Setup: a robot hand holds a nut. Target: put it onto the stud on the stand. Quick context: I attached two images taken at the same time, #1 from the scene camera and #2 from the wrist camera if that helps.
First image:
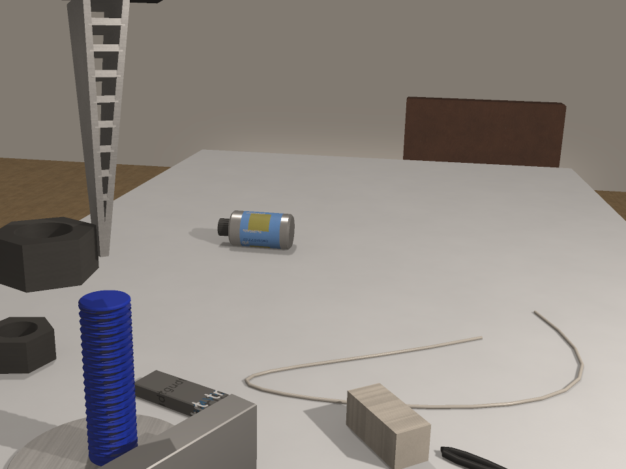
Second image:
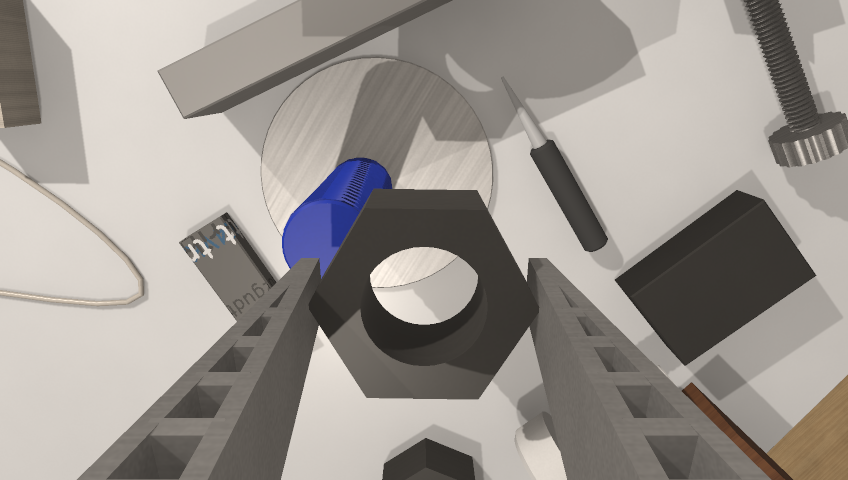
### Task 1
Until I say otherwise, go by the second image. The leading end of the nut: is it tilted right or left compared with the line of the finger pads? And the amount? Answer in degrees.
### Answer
0 deg

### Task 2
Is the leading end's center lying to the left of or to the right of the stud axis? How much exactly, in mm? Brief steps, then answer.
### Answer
Leading end at (424, 274), stud at (328, 246)
Gap along the axis ≈ 14.3 mm
Pushed straight on, it lands at (424, 255)
Its miss has a component of 94.8 px right
Scale that way ≈ 4.08 px/mm
Offset = 94.8 / 4.08 = 23.2 mm
Answer: Right, 23.2 mm

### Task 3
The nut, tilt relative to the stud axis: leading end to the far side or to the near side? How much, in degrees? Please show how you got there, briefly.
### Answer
Leading end at (424, 274)
20 mm back along its center line: (423, 307)
If it were straight, that would be at (424, 307)
The difference has a component of 0.2 px to the near side
At about 4.93 px/mm, that's 0.2 / 4.93 = 0.0 mm
Its tail end leans asin(0.0 / 20) = 0° that way
Answer: 0 deg

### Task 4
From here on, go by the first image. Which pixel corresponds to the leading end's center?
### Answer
(47, 274)

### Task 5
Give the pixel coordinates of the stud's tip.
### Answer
(104, 298)

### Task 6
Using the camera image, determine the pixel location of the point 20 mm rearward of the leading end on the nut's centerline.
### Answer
(44, 231)

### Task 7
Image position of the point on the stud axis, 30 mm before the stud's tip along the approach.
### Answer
(101, 235)

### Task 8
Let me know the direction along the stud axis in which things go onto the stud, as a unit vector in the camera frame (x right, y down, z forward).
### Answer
[-0.03, 0.96, 0.27]

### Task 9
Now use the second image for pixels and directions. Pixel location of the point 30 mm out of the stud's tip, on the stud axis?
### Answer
(304, 288)

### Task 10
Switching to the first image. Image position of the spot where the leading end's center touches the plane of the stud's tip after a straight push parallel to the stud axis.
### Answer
(49, 305)
